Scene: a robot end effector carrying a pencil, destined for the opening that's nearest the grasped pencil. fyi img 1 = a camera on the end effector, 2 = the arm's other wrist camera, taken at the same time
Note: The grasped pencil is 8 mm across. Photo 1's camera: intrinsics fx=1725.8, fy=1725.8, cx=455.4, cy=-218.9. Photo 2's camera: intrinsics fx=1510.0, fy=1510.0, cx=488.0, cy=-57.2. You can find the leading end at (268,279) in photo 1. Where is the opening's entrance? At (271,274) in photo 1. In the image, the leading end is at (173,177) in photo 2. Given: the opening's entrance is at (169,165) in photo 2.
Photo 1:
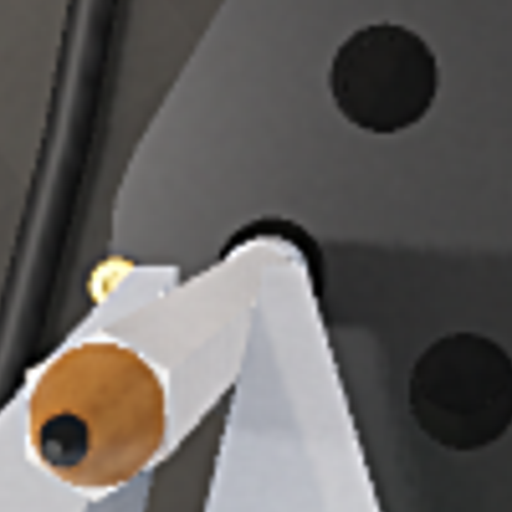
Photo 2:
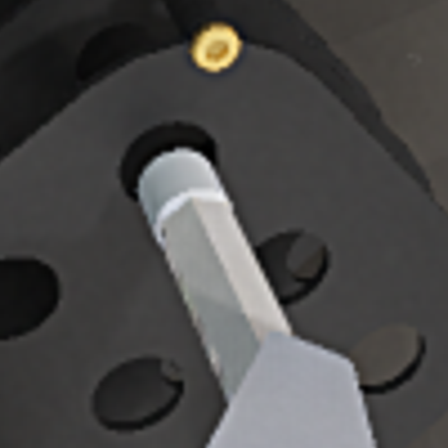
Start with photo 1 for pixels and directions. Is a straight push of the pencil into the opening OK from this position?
Yes. It's lined up and straight, so push it straight in.
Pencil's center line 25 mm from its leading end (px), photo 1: (238,303)
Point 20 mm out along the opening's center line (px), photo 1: (248,291)
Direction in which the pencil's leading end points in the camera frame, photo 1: [-0.01, 0.20, 0.98]
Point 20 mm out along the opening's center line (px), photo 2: (220,275)
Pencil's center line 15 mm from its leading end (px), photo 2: (211,260)
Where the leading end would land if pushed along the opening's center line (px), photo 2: (167,164)
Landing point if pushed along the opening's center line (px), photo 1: (271,277)
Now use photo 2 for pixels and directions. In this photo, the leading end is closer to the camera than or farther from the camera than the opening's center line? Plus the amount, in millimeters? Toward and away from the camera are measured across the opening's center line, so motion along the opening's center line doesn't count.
0.2 mm closer
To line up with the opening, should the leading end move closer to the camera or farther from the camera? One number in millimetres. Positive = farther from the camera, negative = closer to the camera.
0.2
